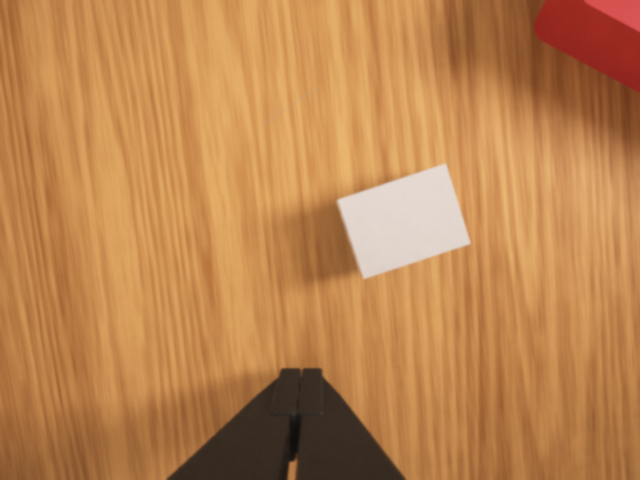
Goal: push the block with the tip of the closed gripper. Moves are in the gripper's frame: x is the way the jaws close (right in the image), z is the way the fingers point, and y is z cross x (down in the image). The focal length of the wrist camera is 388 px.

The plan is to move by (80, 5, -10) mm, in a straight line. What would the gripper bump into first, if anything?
Nothing
